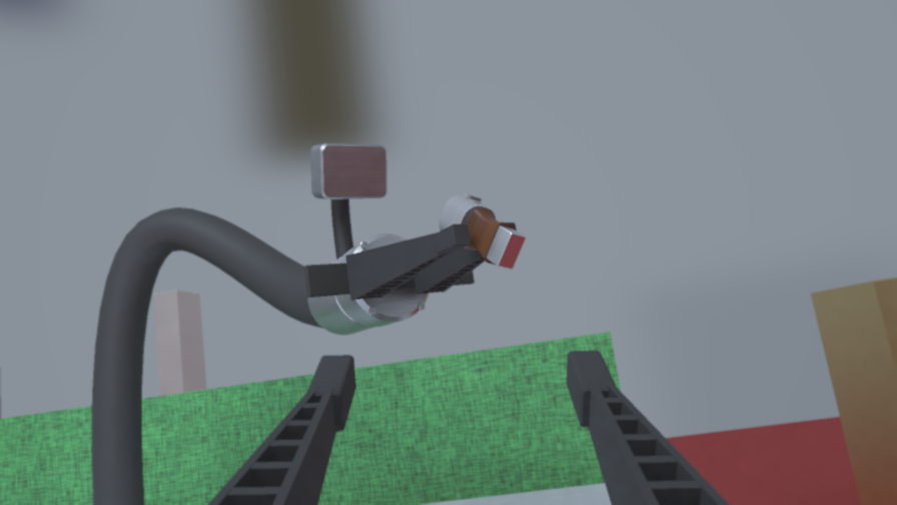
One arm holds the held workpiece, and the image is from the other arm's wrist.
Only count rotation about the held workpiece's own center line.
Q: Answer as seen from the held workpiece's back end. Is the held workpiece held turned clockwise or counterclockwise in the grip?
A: counterclockwise
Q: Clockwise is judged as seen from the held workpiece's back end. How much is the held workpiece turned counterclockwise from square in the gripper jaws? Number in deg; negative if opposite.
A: 15
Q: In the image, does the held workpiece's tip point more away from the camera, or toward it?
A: toward
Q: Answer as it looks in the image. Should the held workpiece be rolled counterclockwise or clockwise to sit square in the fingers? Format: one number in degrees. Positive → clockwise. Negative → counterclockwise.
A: -15
